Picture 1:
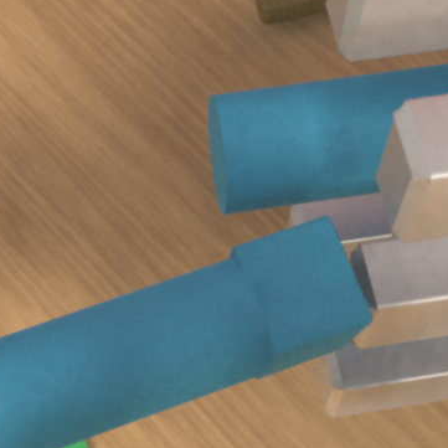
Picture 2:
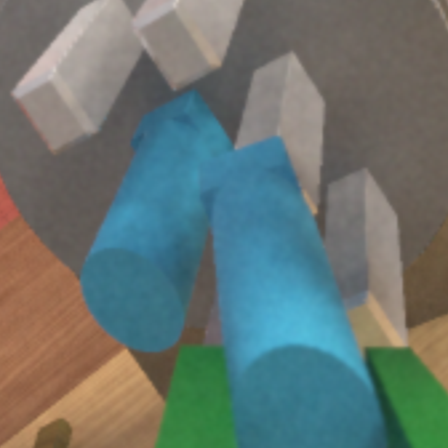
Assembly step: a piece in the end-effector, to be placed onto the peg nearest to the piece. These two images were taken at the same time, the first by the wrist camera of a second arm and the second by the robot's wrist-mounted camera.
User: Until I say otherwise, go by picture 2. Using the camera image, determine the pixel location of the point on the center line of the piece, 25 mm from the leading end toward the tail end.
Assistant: (268, 247)

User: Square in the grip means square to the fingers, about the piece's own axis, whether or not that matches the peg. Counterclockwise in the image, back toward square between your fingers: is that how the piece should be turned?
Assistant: No

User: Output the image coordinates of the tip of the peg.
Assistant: (272, 195)

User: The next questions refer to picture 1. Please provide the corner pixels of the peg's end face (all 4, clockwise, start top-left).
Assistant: (350, 251), (365, 307), (351, 344), (337, 291)

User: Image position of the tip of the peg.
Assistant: (350, 299)

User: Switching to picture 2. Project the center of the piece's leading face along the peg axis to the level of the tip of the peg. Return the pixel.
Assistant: (258, 193)

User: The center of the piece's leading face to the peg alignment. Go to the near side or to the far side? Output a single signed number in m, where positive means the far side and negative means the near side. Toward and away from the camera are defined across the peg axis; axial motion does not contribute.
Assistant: 0.0000

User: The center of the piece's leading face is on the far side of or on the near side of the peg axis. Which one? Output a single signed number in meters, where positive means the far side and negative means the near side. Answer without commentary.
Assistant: 0.0000

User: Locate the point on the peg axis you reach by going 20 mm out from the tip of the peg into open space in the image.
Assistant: (264, 242)

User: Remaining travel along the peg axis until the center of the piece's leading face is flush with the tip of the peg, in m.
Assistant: 0.0026 m

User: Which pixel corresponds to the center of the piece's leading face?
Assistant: (257, 198)

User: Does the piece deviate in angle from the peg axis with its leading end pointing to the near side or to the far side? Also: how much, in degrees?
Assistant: 8 degrees to the far side

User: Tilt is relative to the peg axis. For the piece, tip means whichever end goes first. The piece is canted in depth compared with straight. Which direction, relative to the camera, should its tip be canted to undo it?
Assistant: Toward the camera

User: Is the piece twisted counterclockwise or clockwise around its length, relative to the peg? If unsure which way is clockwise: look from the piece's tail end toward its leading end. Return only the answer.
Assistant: clockwise

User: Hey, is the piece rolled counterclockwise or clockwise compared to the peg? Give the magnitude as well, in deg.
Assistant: 12 degrees clockwise

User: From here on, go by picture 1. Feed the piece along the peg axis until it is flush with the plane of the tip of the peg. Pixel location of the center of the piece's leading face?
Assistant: (349, 283)

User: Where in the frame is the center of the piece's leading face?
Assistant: (335, 285)

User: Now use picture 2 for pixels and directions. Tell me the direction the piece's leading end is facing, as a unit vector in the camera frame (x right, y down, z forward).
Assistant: [0.03, -0.20, 0.98]
